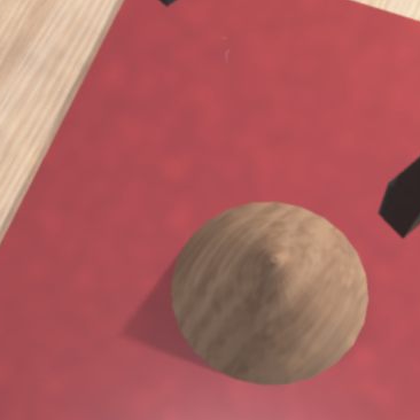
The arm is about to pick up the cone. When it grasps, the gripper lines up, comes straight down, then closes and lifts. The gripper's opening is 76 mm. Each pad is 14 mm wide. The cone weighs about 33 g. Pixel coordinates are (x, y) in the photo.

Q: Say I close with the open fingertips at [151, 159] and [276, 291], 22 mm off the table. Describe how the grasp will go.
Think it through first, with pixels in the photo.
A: Way in: a finger hits the cone at [287, 282].
Answer: A finger hits the cone on the way in.
